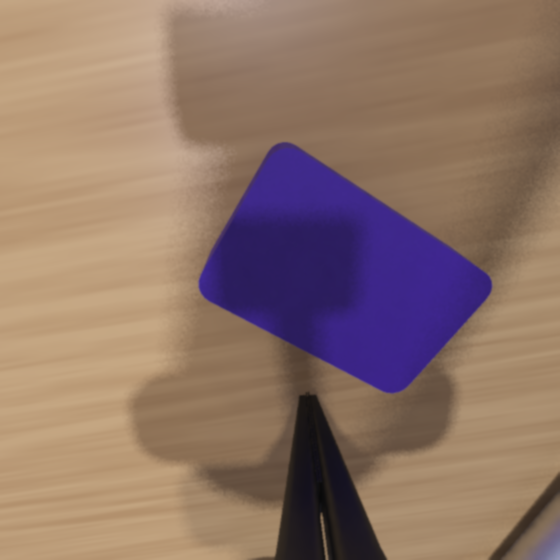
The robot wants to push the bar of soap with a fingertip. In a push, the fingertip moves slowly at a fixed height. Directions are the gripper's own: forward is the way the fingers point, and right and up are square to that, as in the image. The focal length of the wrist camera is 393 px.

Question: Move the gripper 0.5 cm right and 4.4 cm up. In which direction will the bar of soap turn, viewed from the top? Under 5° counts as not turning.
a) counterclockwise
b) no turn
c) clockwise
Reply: b

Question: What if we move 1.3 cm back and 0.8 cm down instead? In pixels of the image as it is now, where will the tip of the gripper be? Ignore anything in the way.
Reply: (310, 448)
